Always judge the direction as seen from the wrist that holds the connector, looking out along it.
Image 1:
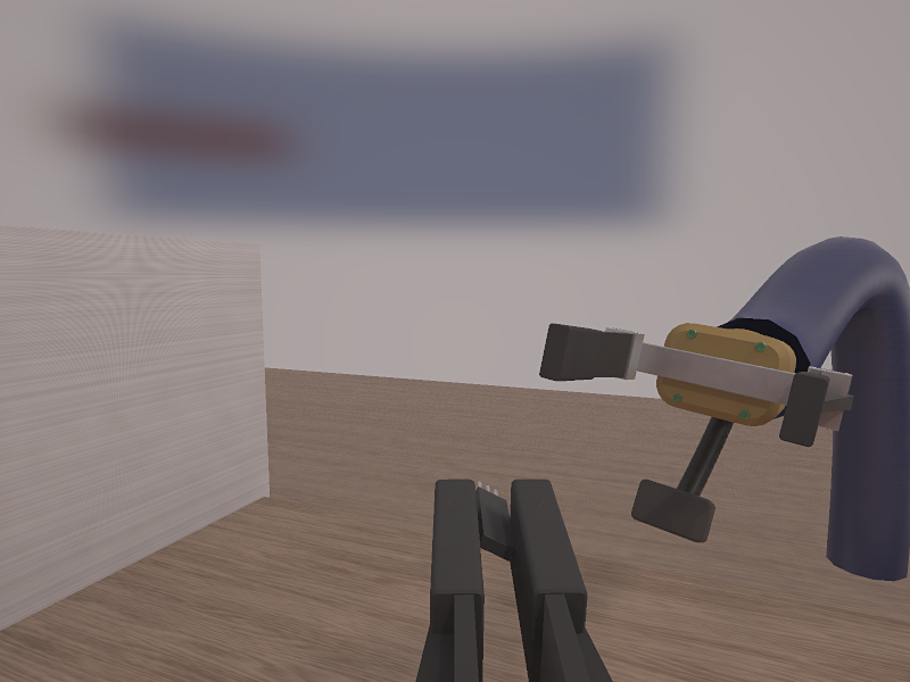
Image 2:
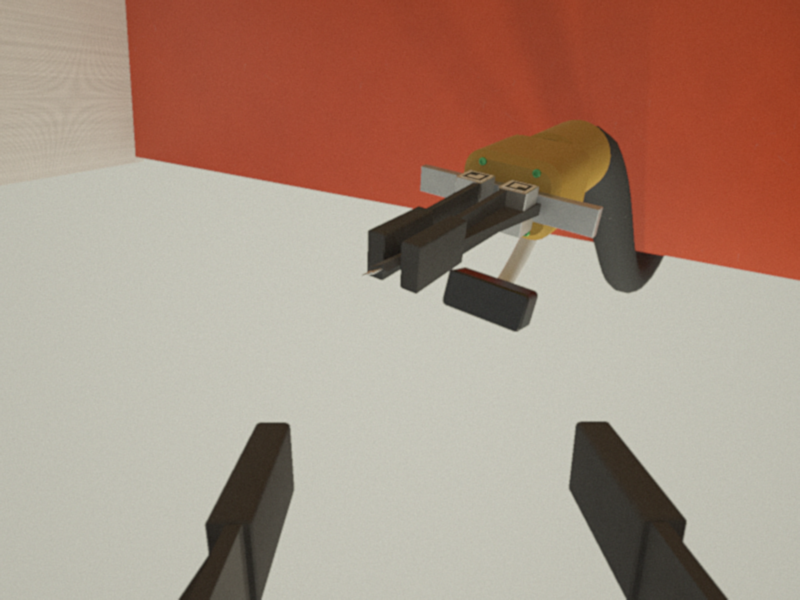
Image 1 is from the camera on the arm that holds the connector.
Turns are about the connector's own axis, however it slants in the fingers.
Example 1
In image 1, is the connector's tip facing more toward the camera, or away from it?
Away
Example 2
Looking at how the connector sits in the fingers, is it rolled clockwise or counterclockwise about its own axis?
Clockwise
